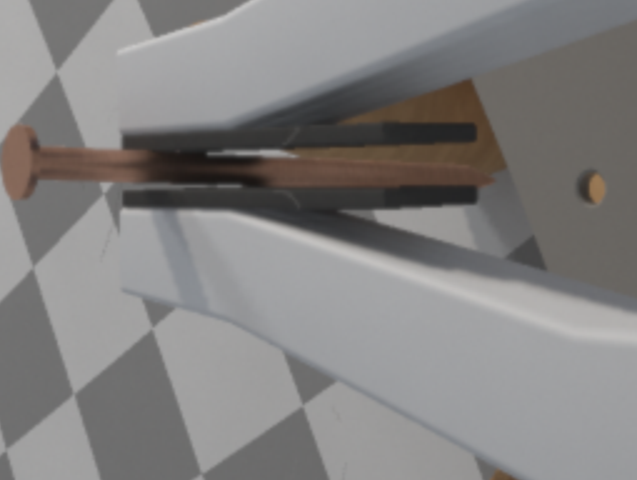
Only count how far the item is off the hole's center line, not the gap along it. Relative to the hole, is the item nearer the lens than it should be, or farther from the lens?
Farther
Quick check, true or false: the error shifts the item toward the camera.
False
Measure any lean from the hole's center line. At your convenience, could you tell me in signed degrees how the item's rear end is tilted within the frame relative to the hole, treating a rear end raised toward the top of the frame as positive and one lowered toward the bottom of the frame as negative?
+2.1°
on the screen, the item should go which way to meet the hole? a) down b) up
a
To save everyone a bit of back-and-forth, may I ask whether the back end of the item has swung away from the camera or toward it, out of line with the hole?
Away
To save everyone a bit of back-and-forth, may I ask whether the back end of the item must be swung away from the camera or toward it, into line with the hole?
Toward
